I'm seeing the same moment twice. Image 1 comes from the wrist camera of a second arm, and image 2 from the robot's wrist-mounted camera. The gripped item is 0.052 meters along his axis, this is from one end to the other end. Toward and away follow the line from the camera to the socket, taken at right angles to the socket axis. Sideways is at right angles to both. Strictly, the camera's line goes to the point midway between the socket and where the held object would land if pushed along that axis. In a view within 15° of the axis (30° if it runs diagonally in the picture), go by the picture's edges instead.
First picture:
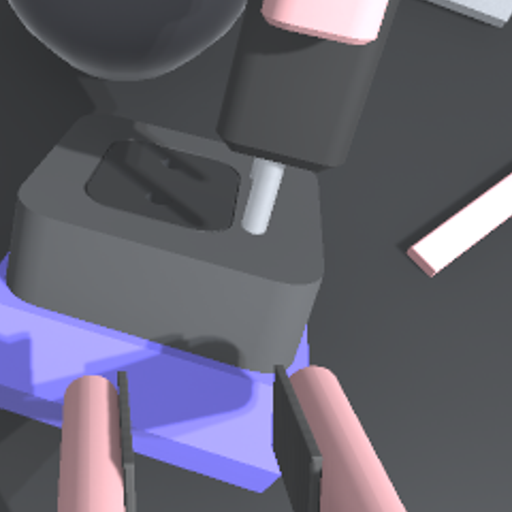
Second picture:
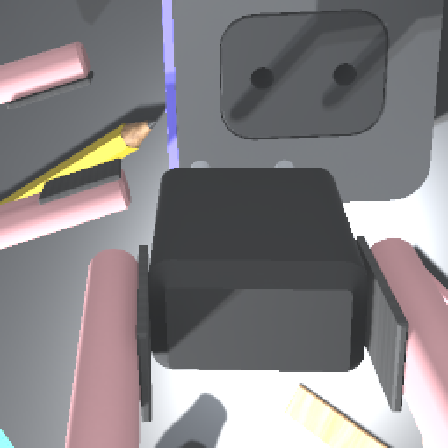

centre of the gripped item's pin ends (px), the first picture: [256, 203]
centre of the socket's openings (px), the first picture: [166, 180]
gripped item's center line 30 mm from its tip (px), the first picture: [298, 57]
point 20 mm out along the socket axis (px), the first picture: [186, 95]
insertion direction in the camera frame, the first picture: [-0.17, 0.91, 0.38]
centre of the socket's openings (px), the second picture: [303, 76]
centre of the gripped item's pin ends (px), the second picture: [242, 167]
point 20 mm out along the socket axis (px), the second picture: [324, 112]
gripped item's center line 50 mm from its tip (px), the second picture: [257, 320]
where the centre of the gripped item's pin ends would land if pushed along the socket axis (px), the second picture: [238, 152]
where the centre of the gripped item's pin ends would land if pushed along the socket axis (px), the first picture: [247, 235]
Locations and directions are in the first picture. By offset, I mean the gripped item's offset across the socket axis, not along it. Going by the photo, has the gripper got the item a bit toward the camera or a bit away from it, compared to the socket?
A bit toward the camera, 15.3 mm.
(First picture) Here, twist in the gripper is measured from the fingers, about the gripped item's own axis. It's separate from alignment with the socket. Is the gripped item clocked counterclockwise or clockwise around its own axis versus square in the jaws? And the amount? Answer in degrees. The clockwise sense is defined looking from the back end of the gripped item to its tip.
0°
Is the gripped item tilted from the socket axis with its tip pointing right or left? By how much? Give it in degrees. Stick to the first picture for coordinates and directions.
0°
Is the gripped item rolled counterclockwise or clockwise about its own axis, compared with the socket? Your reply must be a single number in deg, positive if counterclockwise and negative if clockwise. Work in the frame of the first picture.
0
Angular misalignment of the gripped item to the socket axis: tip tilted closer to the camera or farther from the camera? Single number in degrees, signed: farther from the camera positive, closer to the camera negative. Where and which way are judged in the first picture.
+5
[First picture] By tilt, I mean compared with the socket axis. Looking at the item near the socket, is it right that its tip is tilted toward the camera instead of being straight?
No
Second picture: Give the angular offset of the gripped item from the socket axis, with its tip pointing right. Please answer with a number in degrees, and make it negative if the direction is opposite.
+4
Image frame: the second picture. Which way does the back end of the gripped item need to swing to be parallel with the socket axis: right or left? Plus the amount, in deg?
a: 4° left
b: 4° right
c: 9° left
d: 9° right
b
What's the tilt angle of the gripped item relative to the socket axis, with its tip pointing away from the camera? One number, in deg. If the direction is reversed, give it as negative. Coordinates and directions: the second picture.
+2
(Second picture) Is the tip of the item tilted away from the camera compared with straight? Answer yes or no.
yes
